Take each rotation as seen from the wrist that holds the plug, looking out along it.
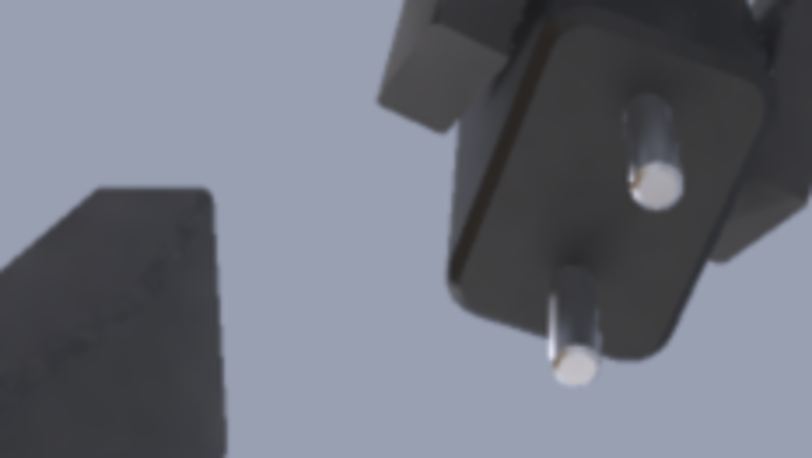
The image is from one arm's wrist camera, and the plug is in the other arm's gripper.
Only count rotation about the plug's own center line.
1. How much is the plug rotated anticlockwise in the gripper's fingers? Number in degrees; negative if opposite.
-7
